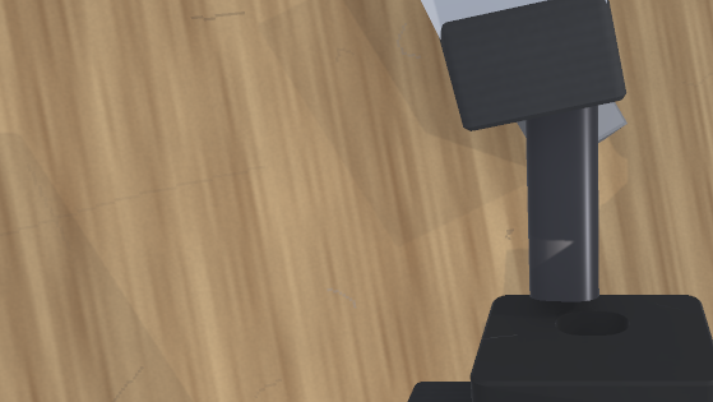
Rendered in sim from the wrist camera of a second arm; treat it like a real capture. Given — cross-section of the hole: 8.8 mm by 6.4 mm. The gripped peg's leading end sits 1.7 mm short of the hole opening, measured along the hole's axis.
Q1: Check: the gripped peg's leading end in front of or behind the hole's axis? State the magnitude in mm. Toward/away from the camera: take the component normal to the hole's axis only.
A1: 4.3 mm behind
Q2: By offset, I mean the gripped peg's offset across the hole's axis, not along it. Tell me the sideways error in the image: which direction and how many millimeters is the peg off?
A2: Left, 3.3 mm
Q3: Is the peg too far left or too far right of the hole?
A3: left
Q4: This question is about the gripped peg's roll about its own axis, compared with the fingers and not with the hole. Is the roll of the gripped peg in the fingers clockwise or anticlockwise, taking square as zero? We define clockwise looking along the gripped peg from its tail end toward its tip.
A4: Clockwise
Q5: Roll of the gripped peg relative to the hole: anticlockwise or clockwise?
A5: Clockwise
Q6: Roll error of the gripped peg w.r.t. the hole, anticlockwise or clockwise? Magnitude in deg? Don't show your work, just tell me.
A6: 9° clockwise
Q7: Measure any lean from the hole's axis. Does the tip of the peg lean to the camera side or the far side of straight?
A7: It leans to the camera side, by 10°.
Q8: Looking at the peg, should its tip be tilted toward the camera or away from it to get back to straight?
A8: away
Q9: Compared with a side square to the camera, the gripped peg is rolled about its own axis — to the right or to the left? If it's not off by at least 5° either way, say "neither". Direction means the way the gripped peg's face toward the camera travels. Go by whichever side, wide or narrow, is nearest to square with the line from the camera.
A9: Left
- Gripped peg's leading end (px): (564, 295)
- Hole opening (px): (592, 323)
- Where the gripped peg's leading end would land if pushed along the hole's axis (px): (564, 307)
